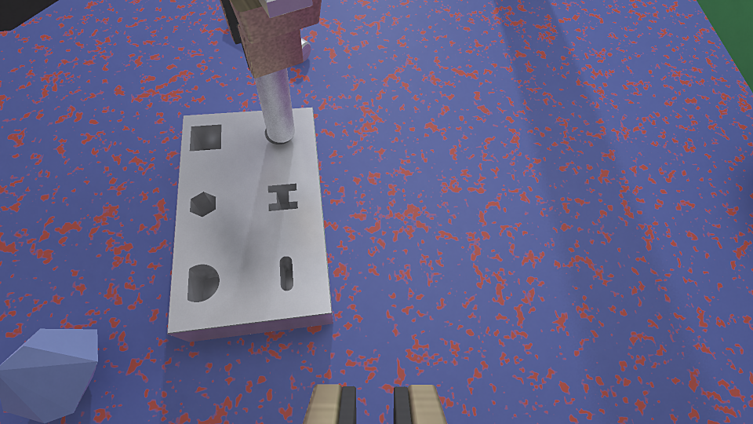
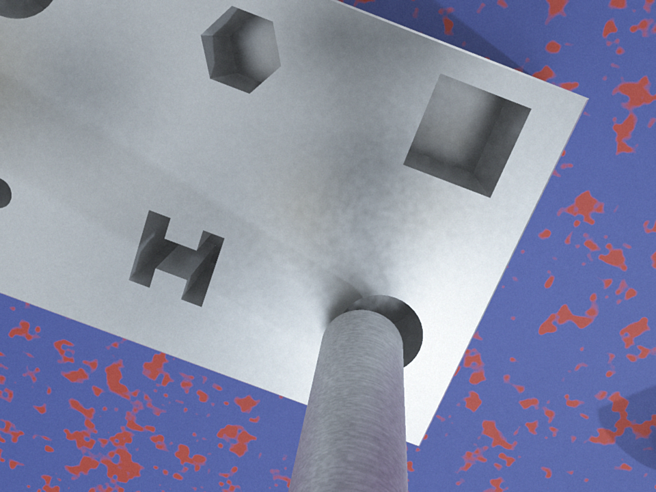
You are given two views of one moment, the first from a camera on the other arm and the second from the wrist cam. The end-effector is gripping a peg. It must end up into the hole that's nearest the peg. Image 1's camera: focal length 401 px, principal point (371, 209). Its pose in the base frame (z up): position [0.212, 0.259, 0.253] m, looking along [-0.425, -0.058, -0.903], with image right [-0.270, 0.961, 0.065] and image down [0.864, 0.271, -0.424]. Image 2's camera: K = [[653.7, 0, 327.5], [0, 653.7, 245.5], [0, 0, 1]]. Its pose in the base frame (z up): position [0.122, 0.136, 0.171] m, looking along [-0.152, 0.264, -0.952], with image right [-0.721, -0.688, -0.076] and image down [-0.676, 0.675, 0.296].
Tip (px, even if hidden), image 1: (281, 132)
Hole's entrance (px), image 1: (279, 132)
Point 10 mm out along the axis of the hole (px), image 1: (277, 122)
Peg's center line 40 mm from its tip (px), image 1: (272, 86)
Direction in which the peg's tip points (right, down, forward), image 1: [-0.10, 0.42, 0.90]
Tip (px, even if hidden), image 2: (362, 344)
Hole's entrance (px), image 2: (379, 335)
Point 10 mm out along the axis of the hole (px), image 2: (379, 357)
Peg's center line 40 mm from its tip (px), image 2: (350, 472)
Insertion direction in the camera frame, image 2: [0.08, -0.30, 0.95]
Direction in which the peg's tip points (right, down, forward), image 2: [0.09, -0.32, 0.94]
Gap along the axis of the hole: 4.2 mm
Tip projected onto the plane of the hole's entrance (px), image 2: (362, 335)
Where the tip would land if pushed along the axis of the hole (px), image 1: (282, 136)

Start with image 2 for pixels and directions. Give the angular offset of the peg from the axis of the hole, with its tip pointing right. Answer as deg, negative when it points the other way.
1

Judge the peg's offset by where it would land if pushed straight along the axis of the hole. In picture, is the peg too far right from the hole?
No

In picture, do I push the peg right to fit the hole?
Yes

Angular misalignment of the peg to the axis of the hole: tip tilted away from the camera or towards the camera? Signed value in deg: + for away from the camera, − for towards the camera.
-1

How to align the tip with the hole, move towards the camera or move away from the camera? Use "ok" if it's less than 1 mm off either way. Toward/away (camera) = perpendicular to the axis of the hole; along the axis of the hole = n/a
ok
